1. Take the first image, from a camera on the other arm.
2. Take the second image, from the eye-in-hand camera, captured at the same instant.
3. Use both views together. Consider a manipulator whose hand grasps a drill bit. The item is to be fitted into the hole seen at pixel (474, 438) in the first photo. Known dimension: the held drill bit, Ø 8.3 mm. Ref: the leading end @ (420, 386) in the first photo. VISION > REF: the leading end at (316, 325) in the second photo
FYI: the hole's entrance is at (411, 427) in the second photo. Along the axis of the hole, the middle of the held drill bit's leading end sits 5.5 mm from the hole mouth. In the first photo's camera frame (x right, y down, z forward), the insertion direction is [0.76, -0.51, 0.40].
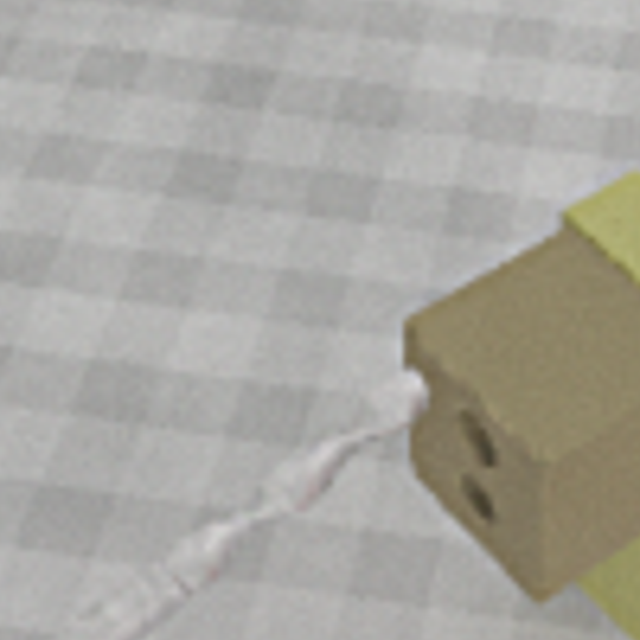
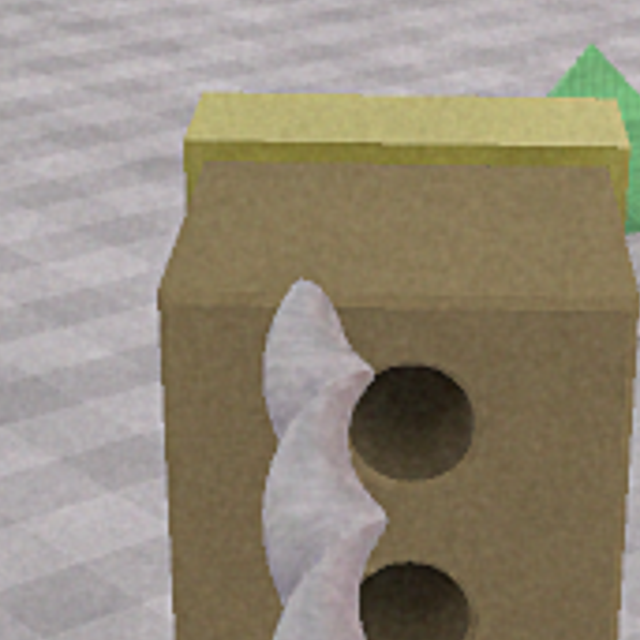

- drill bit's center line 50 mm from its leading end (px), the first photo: (176, 576)
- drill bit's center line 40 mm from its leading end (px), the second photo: (329, 612)
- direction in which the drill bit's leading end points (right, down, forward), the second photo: [-0.07, -0.54, 0.84]
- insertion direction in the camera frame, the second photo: [0.01, -0.46, 0.89]
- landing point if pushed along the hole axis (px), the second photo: (320, 301)
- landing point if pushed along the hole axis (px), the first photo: (446, 370)
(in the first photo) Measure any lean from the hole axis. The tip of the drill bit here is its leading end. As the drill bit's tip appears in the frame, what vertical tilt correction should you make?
Tip tilted down
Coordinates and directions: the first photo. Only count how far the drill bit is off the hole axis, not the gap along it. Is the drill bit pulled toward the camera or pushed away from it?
pulled
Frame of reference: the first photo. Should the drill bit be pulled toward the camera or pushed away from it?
pushed
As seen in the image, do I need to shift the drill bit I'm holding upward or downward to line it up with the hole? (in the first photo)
downward
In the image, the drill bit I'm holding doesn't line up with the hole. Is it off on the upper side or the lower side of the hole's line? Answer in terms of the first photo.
upper
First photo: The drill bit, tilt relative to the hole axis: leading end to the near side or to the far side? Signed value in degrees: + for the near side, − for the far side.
2.4
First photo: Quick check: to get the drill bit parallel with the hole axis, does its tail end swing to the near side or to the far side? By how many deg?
near side, 2.4 degrees
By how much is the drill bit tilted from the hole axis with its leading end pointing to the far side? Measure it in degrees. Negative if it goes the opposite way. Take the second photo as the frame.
-5.2
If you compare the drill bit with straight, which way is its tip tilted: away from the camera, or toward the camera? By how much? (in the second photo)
Toward the camera, 5.2 degrees
